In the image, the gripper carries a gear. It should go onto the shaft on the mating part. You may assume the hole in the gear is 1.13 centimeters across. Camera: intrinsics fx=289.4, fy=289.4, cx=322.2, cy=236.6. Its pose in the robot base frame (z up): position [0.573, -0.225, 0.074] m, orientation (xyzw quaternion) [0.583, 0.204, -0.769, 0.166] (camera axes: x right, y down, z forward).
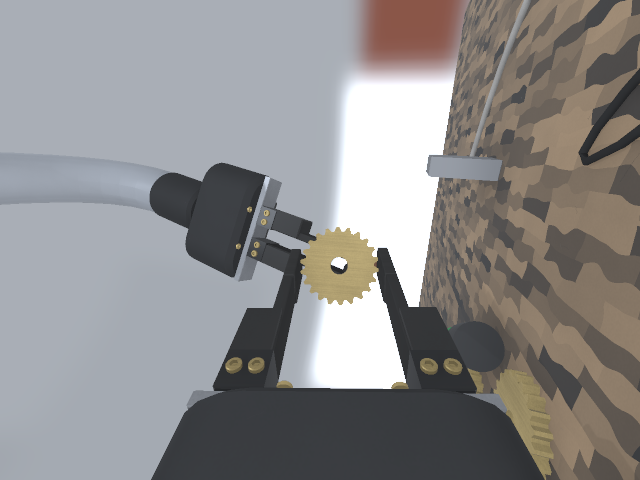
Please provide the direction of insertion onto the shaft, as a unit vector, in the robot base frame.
[-0.84, -0.52, -0.13]

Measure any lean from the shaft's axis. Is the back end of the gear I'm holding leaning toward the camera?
Yes.

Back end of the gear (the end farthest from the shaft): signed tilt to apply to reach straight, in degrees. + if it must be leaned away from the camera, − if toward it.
18°

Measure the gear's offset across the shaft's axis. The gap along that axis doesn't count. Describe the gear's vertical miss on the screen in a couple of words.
Too far up

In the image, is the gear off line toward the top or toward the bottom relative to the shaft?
Toward the top

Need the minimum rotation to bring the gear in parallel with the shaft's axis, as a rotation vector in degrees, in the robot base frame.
[10, -14, -5]
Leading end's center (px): (339, 265)
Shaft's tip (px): (349, 270)
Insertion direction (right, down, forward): [0.36, 0.05, 0.93]
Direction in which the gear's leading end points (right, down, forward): [0.06, 0.09, 0.99]

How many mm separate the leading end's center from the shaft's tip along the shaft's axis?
Hard to tell from this far: probably 10 to 33 mm. A closer look would help.
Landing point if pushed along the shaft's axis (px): (349, 264)
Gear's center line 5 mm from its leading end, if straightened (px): (336, 266)
